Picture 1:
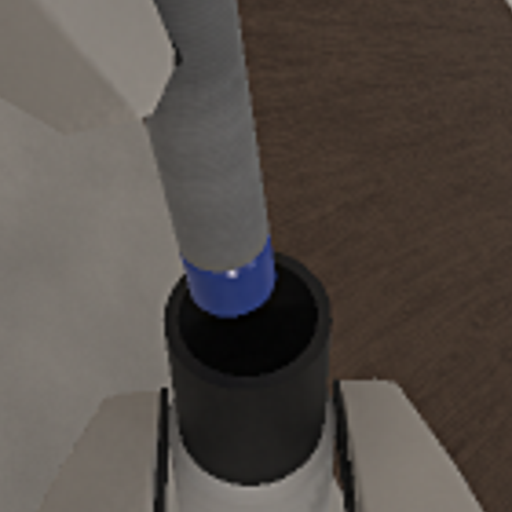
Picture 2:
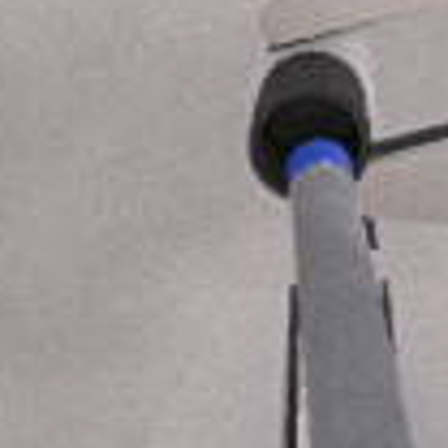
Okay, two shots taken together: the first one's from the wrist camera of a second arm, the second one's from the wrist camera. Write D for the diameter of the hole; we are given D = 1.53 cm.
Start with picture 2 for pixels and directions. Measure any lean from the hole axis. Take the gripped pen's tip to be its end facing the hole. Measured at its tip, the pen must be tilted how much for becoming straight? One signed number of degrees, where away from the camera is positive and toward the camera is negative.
+4°

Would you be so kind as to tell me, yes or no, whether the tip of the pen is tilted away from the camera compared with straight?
No

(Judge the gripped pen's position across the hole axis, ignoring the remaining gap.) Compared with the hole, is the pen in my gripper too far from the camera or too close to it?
It's too far from the camera.

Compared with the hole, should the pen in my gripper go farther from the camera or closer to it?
It should go closer to the camera.
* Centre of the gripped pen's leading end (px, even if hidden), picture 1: [233, 283]
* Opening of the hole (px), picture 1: [248, 314]
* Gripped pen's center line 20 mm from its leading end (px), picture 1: [207, 156]
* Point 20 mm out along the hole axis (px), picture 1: [243, 192]
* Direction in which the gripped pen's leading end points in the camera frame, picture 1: [0.07, 0.69, 0.72]
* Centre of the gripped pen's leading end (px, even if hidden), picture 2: [318, 167]
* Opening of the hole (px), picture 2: [309, 144]
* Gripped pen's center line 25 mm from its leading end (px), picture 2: [331, 250]
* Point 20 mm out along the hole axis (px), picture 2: [307, 193]
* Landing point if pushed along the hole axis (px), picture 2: [319, 151]
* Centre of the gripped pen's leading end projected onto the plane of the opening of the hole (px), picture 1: [235, 323]

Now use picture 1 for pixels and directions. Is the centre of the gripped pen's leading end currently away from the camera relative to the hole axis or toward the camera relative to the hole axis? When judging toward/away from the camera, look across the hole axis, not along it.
Toward

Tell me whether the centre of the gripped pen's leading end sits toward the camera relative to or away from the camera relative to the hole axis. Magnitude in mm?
1.0 mm toward
